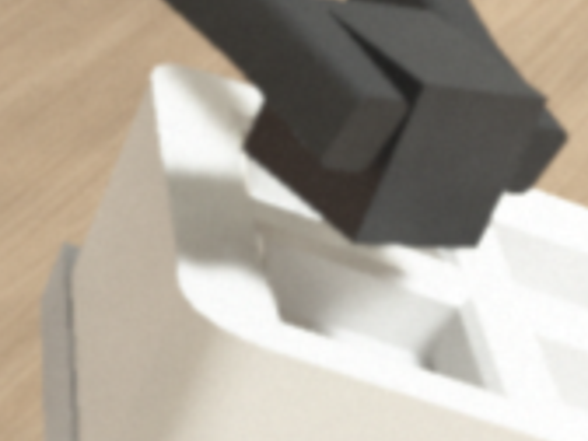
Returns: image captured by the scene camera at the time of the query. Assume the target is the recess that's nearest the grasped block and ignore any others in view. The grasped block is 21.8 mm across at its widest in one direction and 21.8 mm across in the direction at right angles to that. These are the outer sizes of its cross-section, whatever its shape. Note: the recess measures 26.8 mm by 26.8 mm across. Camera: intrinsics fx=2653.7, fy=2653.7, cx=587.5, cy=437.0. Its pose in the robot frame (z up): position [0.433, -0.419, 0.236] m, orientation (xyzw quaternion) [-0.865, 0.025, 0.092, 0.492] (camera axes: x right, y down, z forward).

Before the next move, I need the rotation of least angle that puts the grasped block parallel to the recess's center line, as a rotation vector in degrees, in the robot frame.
[0, 0, 0]

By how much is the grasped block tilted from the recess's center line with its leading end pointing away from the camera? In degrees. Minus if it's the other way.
0

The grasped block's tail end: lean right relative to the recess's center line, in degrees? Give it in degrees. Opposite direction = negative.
0

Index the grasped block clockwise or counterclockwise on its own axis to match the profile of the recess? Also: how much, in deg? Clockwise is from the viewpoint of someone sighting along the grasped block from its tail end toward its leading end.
35 degrees clockwise

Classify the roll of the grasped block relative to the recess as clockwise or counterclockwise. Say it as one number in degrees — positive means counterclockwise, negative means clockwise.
35

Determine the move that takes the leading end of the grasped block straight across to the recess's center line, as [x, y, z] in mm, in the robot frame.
[5.9, -1.5, -3.9]
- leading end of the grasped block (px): [359, 201]
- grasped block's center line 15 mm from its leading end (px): [409, 91]
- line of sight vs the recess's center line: 70 degrees
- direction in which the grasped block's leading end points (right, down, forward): [-0.42, 0.83, 0.36]
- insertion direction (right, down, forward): [-0.42, 0.83, 0.36]
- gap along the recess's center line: 10.9 mm
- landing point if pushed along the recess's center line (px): [325, 279]
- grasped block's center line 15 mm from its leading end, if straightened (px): [409, 91]
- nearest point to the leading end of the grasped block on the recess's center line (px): [413, 229]
